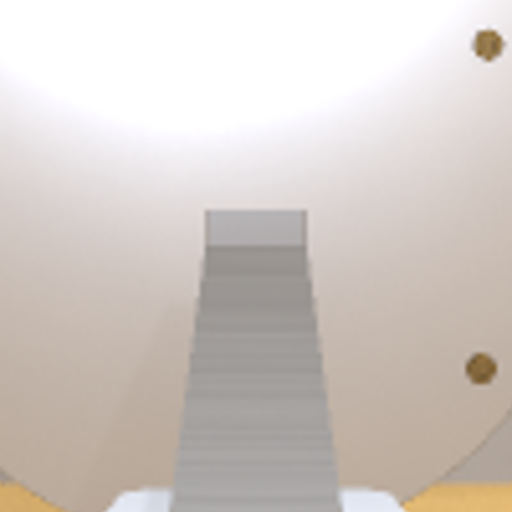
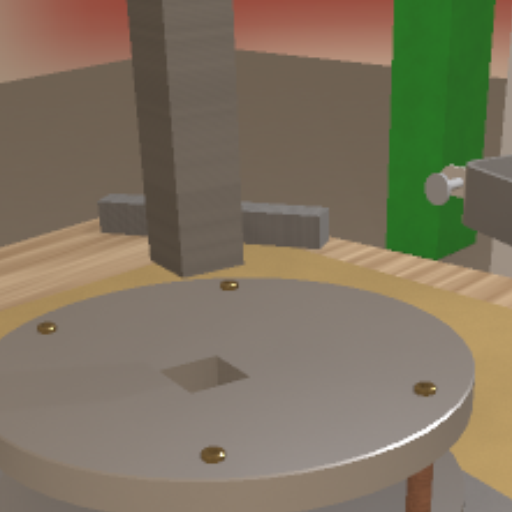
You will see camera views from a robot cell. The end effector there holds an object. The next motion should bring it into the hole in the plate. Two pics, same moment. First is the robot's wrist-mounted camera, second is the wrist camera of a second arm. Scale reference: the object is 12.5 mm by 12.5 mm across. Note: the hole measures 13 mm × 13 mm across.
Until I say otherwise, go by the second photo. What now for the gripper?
It's lined up and straight, so push it straight in.
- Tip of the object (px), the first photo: [255, 296]
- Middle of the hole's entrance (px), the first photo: [255, 257]
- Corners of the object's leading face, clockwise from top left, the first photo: [205, 246], [306, 246], [306, 344], [205, 344]
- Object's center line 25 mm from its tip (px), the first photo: [255, 350]
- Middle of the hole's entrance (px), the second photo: [204, 373]
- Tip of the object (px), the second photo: [196, 262]
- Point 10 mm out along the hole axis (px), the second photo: [200, 324]
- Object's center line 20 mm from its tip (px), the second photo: [189, 147]
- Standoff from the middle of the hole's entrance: 21.8 mm
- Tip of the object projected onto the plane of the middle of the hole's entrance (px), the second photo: [204, 373]
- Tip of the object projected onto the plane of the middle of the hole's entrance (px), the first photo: [255, 257]

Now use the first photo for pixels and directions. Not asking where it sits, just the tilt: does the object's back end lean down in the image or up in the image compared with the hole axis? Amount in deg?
0.0°
